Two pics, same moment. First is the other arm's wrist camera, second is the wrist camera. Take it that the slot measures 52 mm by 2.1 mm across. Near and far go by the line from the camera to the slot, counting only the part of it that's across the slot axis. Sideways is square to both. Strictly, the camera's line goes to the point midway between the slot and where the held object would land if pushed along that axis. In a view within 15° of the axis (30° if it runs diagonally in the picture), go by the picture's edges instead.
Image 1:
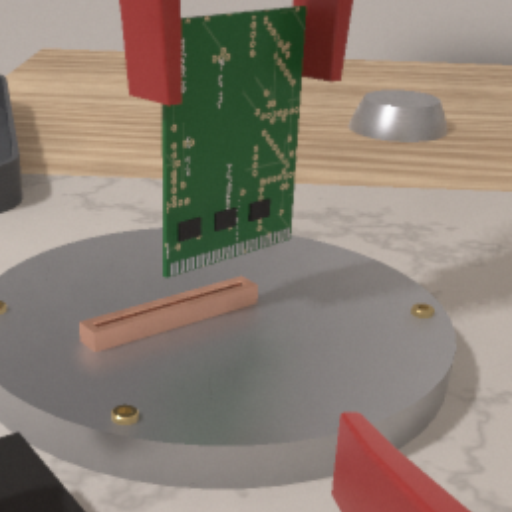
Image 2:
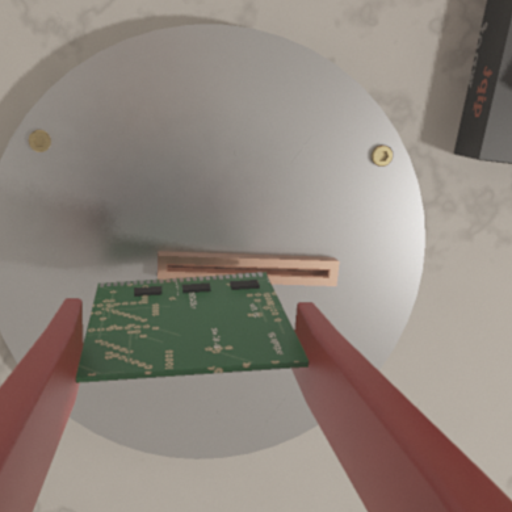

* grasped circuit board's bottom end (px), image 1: [230, 257]
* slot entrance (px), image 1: [172, 302]
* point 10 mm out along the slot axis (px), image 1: [173, 270]
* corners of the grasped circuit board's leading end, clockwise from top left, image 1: [164, 276], [285, 238], [289, 240], [168, 278]
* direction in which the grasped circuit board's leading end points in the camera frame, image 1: [0.01, 0.86, 0.51]
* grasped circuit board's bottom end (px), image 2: [182, 279]
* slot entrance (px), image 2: [248, 271]
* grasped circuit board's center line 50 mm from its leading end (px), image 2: [189, 342]
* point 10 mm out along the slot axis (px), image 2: [253, 279]
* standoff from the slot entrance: 0.9 cm
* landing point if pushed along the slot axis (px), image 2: [180, 272]
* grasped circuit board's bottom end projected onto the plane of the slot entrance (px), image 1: [228, 284]

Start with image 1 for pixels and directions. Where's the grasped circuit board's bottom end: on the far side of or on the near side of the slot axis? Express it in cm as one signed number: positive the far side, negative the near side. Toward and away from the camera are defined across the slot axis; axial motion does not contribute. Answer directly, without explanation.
1.4

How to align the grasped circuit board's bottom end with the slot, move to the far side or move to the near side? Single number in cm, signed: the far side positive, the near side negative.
-1.4

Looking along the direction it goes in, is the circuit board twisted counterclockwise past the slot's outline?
Yes.

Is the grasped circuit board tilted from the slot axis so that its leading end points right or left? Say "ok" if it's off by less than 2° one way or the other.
ok

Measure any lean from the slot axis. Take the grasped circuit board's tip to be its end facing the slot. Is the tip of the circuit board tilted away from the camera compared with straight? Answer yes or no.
no

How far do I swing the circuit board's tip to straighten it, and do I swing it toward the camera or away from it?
3°, away from the camera

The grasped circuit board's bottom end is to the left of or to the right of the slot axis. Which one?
right

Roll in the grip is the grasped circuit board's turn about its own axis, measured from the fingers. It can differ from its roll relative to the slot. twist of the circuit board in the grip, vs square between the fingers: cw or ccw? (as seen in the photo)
ccw

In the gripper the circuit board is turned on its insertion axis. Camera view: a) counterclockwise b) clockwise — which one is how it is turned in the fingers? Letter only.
a
